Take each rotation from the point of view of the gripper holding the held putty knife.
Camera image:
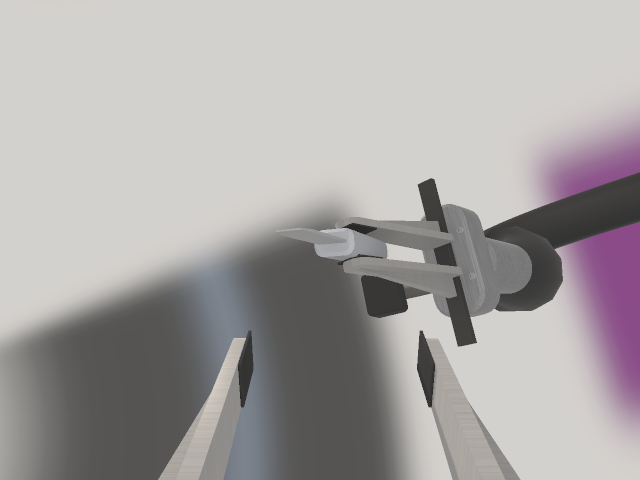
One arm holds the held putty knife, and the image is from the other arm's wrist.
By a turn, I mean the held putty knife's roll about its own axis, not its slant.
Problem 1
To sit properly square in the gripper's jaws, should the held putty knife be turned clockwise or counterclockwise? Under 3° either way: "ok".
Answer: clockwise
